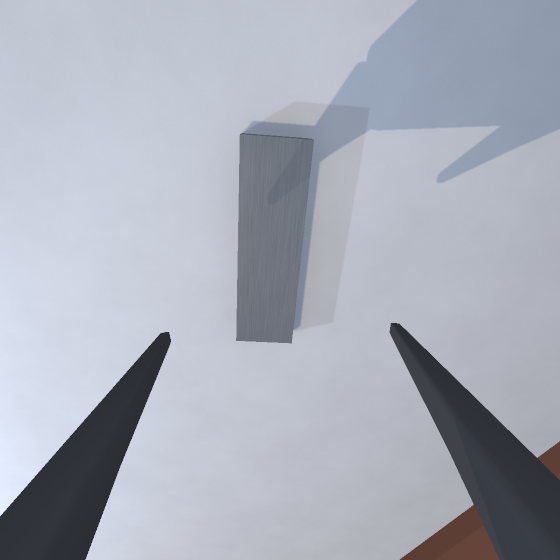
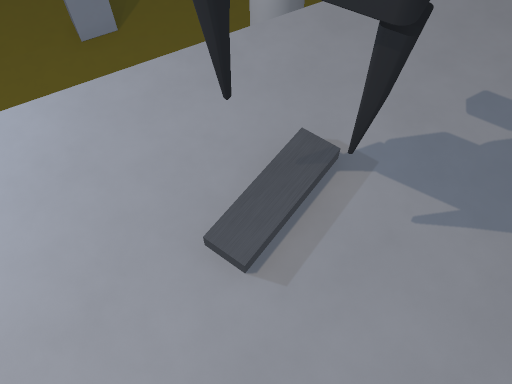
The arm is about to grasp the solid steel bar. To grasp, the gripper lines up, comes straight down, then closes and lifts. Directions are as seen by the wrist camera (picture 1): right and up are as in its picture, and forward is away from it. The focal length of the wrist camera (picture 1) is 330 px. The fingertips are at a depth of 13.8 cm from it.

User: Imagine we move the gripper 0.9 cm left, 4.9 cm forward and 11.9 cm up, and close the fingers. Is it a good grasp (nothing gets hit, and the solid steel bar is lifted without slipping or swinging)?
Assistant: No.

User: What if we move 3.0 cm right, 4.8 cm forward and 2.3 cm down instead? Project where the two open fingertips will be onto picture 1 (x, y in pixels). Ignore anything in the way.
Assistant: (251, 362) and (414, 355)

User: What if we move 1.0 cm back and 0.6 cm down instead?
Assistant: (161, 355) and (398, 346)

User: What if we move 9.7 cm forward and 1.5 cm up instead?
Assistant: (215, 291) and (344, 286)

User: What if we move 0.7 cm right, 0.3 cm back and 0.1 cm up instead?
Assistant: (185, 335) and (409, 326)

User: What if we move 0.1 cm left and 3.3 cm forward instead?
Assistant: (189, 325) and (367, 318)

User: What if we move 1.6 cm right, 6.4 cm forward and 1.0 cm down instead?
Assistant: (230, 335) and (381, 329)
